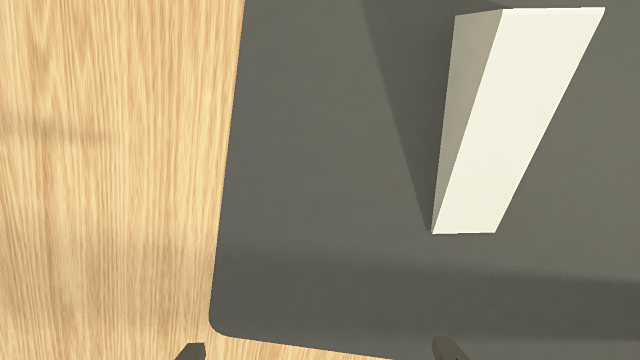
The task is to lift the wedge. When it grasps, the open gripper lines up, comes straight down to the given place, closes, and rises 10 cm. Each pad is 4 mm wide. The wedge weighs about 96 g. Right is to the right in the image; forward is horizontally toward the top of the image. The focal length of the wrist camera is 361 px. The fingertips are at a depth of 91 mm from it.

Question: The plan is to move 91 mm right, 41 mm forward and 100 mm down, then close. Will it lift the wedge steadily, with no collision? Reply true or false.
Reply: true

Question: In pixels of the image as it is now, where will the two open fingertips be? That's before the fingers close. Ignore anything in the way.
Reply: (447, 107) and (568, 105)
